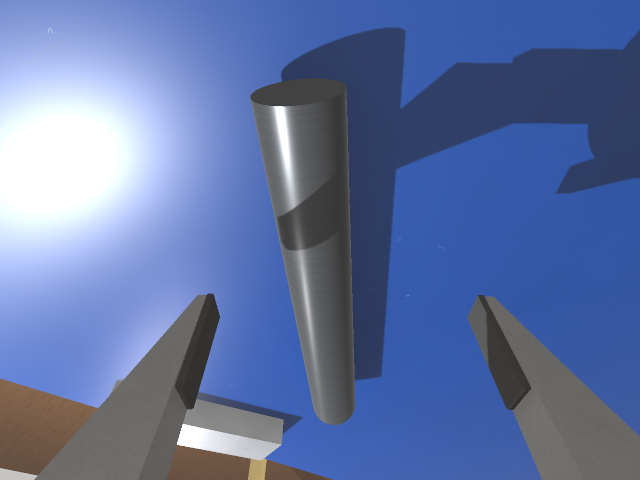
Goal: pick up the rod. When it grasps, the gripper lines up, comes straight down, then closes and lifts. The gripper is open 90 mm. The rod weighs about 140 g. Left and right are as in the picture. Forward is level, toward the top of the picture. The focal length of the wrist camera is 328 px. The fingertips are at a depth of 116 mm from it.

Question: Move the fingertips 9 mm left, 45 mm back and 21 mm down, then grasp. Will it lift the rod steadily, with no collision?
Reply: No

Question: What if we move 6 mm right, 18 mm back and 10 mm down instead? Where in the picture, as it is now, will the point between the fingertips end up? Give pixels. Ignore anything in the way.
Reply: (355, 316)

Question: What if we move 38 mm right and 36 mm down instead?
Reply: (426, 241)

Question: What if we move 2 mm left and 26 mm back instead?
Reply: (336, 348)

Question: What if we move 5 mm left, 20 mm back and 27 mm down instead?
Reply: (329, 288)
